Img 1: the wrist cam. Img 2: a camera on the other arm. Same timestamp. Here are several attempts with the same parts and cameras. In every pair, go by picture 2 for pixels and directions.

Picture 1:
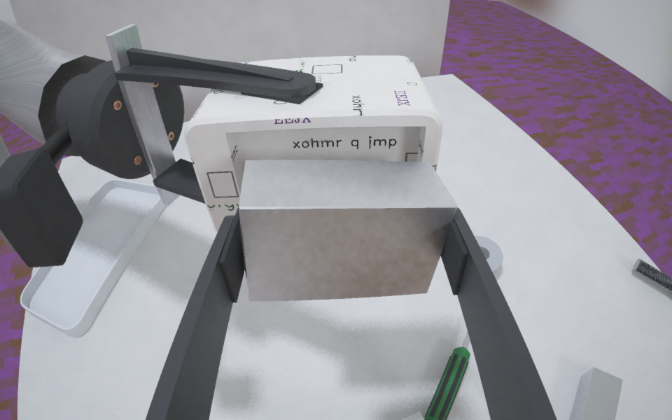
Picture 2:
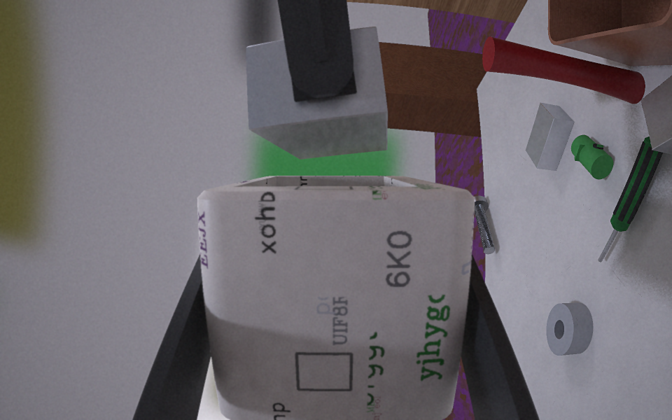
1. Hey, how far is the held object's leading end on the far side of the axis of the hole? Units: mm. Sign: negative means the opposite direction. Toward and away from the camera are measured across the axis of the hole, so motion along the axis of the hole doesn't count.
2.9
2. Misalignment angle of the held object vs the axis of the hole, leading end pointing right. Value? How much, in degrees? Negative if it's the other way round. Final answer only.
5
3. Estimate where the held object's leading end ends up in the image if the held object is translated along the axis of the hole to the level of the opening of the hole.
[332, 179]

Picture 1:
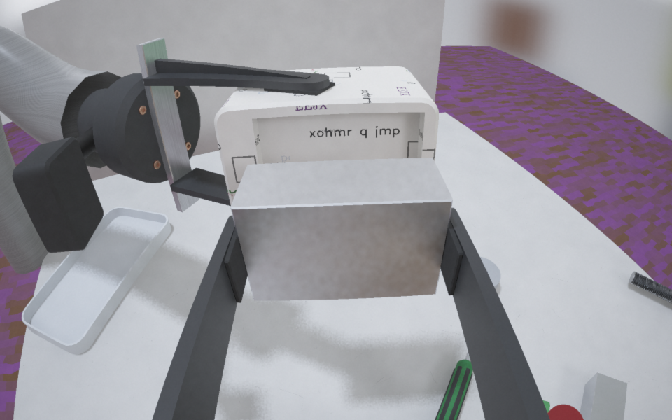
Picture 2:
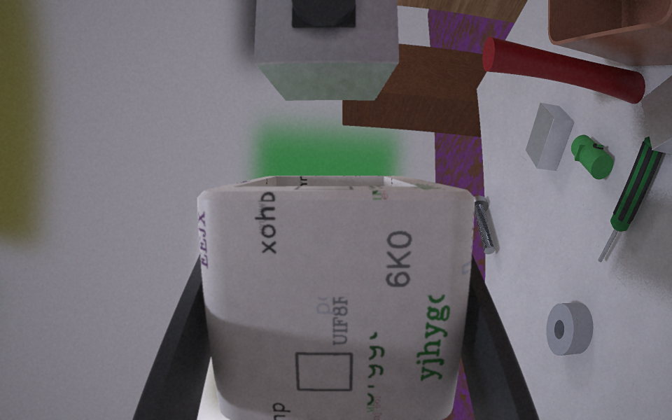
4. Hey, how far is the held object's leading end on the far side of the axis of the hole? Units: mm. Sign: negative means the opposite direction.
0.0
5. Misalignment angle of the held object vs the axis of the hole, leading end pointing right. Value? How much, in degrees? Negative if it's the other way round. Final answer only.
0
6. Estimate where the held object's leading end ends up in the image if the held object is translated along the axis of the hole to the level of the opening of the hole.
[328, 179]

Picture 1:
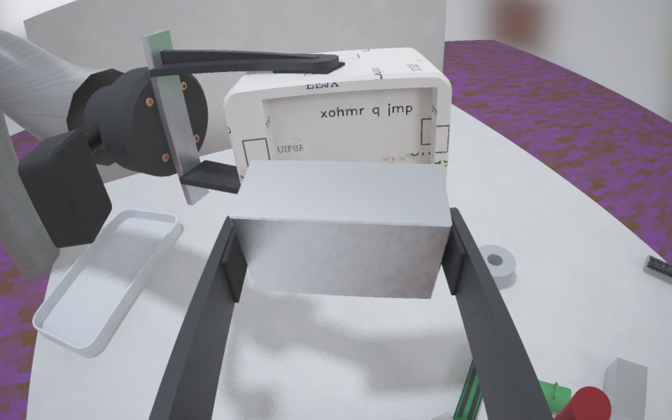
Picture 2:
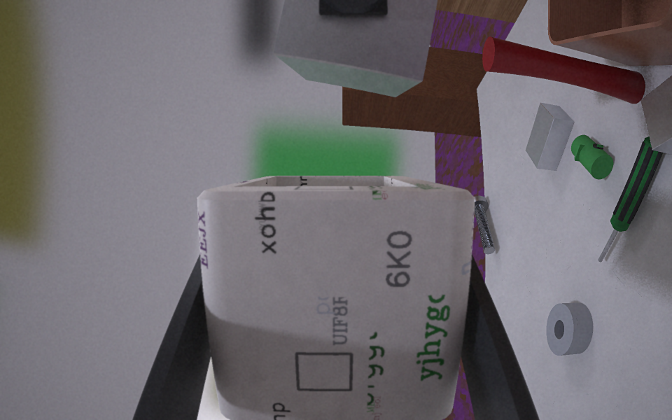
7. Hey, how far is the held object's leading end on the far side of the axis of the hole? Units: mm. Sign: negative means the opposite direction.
-4.0
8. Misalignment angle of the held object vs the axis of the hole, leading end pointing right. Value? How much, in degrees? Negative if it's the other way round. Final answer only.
-11
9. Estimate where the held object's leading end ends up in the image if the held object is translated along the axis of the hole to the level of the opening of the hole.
[349, 180]

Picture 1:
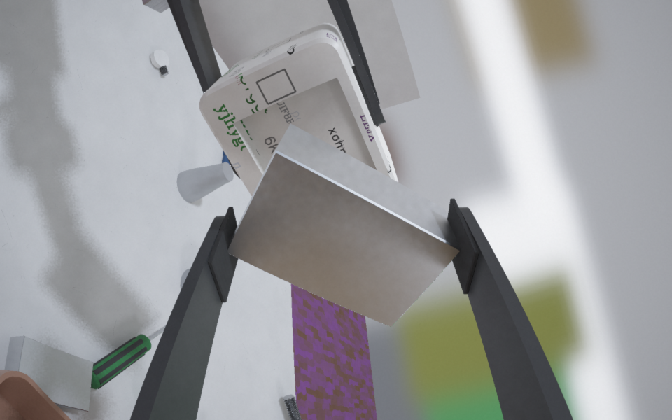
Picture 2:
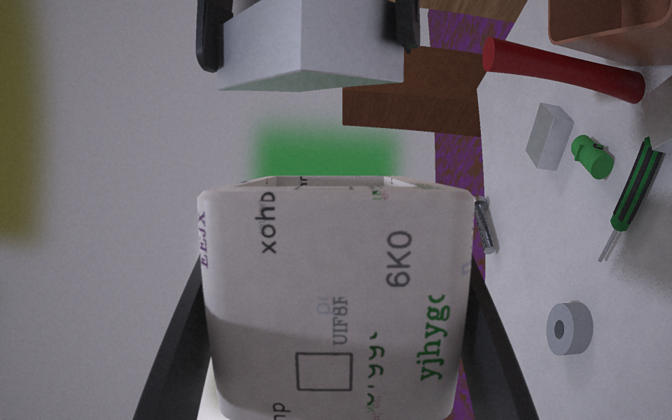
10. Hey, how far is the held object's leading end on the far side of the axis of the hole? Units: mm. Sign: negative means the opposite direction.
2.3
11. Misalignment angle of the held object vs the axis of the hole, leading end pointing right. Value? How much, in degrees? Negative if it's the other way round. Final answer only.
0
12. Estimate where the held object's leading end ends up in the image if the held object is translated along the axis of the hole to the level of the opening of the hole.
[299, 179]

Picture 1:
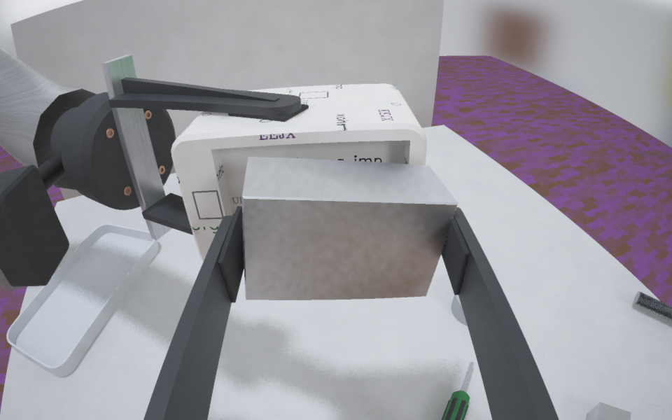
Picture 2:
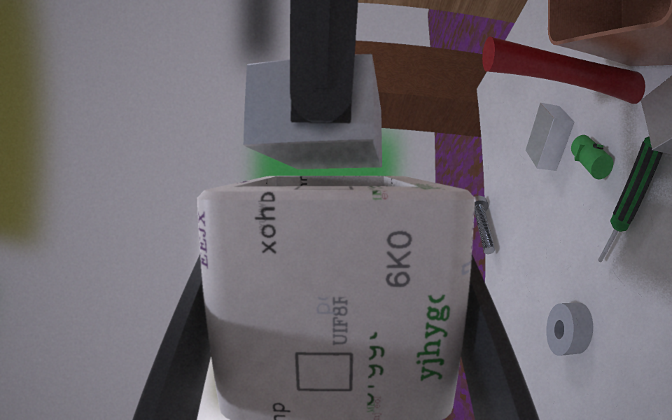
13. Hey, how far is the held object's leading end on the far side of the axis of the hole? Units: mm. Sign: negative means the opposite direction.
7.7
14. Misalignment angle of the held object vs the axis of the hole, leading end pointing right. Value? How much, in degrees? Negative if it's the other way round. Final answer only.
0
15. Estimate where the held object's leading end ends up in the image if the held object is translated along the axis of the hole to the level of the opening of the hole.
[326, 178]
